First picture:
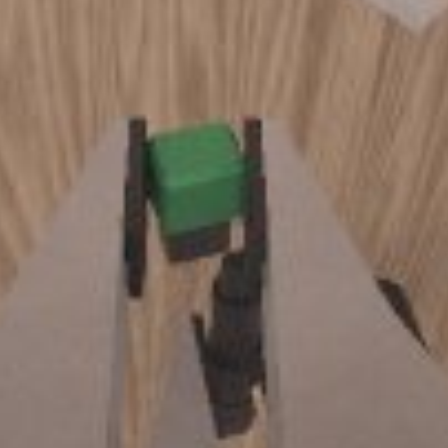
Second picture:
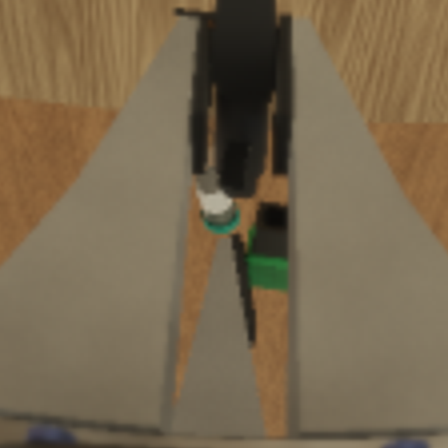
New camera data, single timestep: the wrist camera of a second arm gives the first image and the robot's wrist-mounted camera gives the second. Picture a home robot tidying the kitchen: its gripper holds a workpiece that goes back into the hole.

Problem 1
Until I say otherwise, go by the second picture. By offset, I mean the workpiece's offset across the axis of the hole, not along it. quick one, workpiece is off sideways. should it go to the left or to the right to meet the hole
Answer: to the right
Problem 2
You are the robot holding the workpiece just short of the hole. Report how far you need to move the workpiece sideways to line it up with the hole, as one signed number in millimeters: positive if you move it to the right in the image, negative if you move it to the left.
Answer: +8.5 mm
